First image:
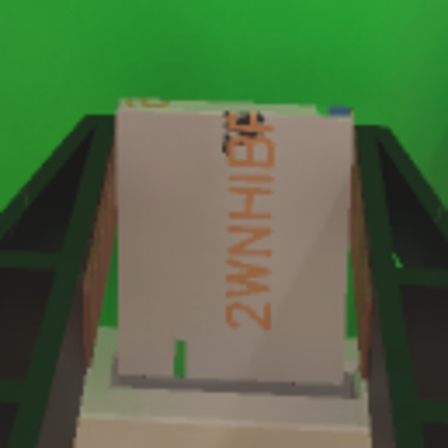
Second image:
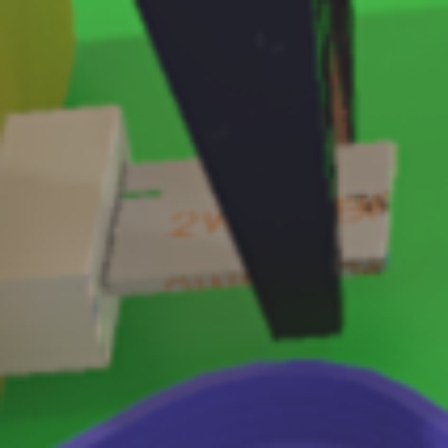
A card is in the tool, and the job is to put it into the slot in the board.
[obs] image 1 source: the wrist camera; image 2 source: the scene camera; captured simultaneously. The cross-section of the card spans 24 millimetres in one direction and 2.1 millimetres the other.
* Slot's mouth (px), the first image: [235, 374]
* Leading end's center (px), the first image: [230, 373]
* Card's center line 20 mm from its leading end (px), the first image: [233, 210]
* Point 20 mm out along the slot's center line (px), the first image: [239, 211]
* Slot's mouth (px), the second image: [115, 233]
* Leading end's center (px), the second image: [117, 229]
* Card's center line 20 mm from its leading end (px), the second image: [287, 214]
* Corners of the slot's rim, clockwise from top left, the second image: [124, 159], [129, 185], [106, 310], [100, 283]
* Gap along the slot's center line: 0.2 mm
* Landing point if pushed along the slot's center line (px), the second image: [115, 229]
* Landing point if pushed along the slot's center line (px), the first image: [230, 375]
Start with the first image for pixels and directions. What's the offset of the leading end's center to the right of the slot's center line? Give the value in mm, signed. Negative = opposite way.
-0.6
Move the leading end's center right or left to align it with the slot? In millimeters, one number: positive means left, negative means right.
-0.6
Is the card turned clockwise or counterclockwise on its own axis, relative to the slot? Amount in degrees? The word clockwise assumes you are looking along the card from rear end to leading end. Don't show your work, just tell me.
0°
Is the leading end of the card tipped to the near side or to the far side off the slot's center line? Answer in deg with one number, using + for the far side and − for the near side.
0
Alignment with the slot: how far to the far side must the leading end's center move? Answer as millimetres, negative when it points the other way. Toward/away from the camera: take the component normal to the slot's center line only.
0.1
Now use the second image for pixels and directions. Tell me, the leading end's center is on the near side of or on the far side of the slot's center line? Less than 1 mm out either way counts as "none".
none
